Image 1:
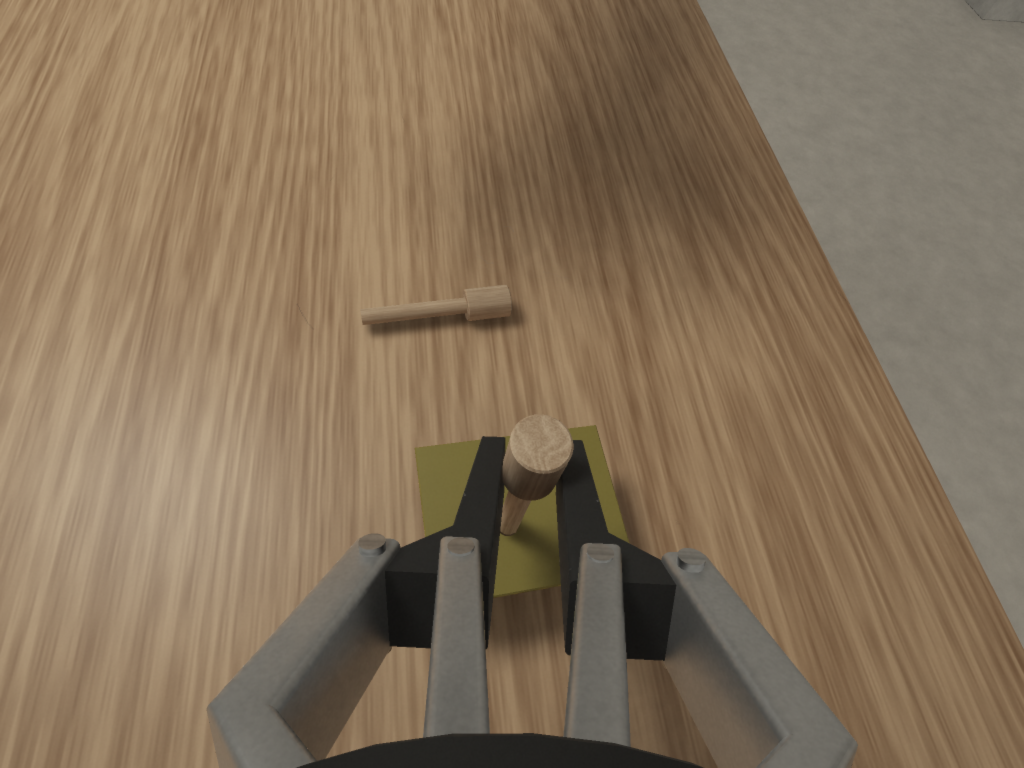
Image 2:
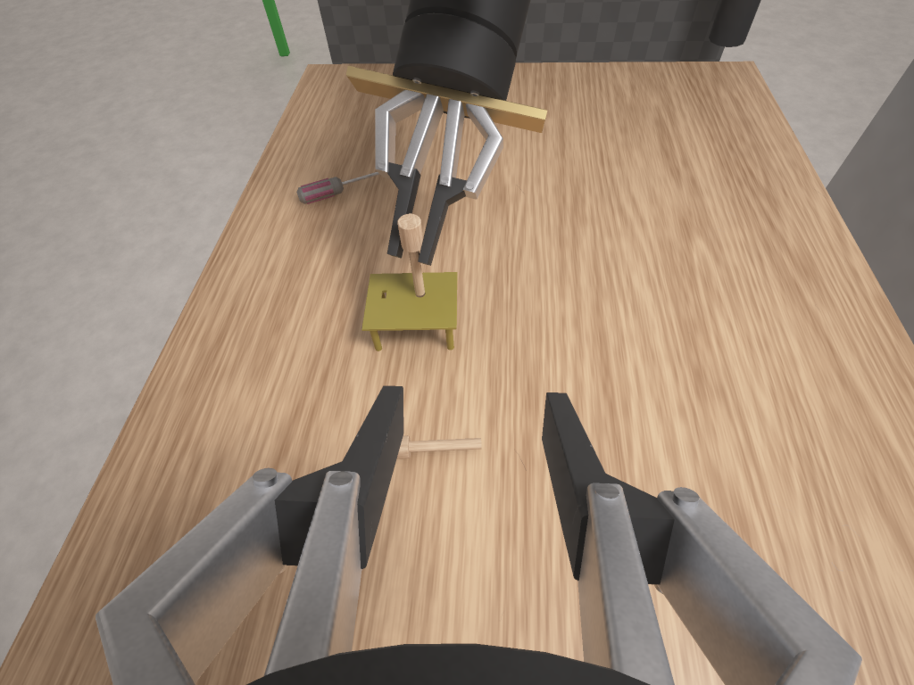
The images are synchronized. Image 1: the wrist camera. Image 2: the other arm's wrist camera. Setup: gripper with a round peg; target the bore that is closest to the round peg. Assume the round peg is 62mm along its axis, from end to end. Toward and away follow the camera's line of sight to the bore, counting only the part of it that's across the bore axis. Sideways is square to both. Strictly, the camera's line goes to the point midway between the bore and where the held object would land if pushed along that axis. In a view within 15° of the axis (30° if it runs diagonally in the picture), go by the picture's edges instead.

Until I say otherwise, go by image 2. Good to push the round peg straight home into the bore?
Yes. It's lined up and straight, so slide it straight in.
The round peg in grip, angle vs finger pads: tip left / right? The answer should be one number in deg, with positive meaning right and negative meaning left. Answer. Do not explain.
7
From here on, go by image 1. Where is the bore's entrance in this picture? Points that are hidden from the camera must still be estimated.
(507, 525)
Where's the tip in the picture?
(508, 523)
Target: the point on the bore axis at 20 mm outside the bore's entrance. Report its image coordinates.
(515, 505)
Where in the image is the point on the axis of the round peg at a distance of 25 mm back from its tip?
(518, 497)
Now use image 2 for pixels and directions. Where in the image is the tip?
(420, 292)
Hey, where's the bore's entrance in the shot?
(420, 293)
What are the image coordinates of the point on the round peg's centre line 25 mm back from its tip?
(416, 266)
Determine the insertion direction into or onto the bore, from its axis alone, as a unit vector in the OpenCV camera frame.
[0.04, 0.58, 0.81]
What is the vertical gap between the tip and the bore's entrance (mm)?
2
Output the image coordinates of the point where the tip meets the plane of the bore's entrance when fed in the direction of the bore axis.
(420, 293)
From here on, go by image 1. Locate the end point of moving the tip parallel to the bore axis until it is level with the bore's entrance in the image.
(507, 525)
